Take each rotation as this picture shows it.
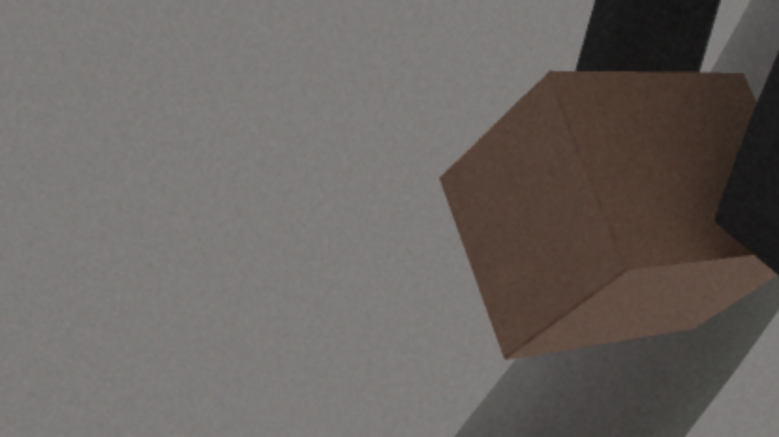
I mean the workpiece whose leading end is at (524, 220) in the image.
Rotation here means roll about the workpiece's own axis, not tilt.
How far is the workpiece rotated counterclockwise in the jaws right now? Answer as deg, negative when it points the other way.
+20
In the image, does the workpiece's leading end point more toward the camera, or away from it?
toward
